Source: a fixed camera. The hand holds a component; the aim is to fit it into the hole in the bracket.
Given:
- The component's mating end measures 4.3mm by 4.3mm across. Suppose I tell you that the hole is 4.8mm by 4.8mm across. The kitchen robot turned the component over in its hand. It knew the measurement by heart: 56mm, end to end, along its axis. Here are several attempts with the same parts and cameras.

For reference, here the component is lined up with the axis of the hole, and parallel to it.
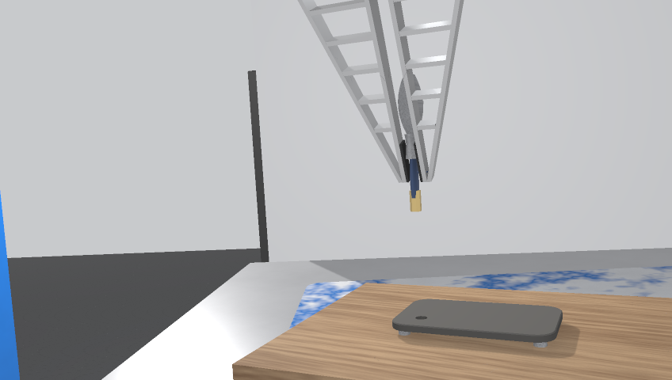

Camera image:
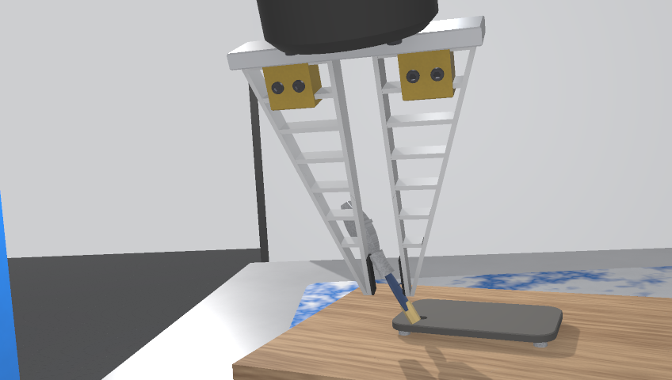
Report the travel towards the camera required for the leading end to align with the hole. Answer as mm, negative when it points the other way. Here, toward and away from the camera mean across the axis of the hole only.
-10.1

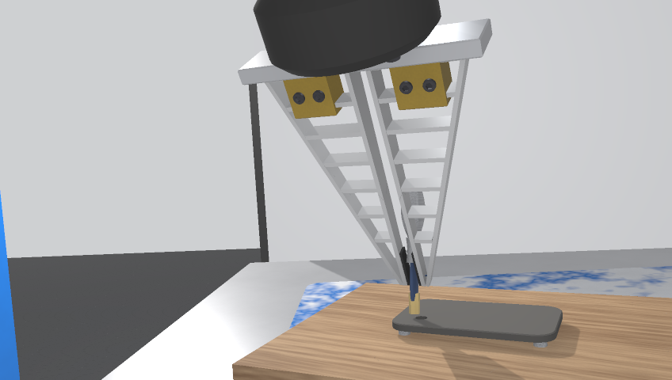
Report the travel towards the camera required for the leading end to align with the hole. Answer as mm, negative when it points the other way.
0.9

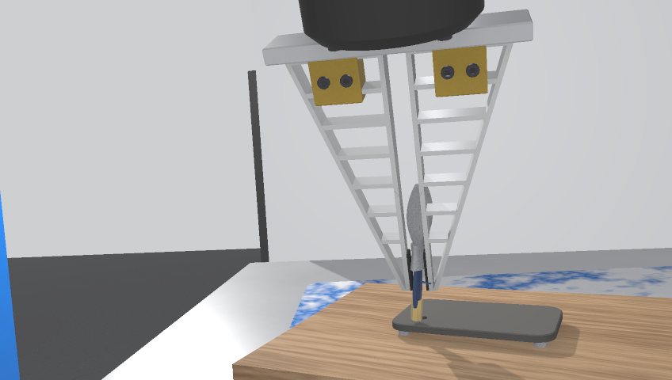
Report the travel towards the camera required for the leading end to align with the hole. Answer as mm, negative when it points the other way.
-6.2

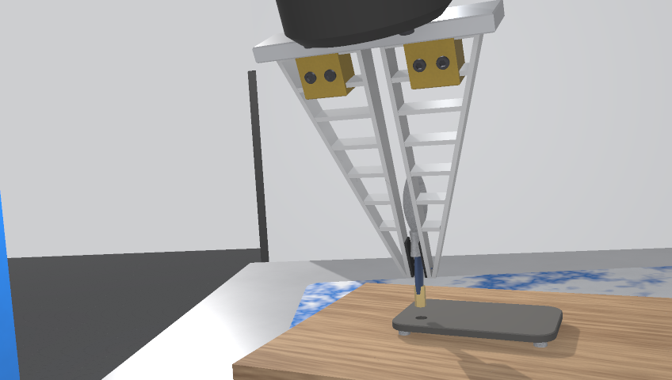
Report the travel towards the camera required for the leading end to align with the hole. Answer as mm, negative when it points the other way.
-0.2

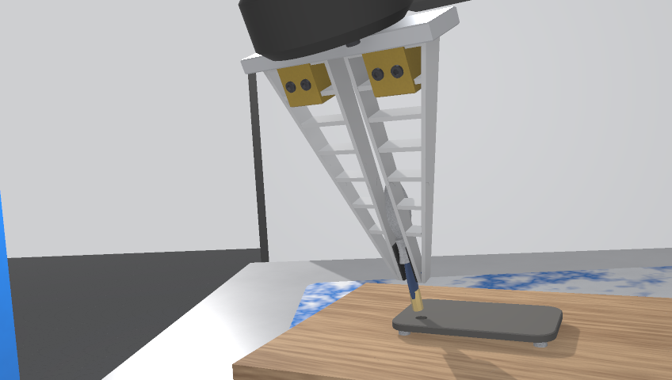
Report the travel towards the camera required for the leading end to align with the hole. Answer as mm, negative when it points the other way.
1.8

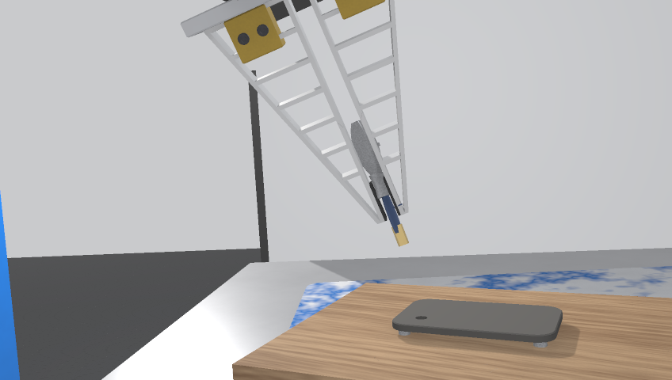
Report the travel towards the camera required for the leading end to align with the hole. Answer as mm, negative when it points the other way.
1.8
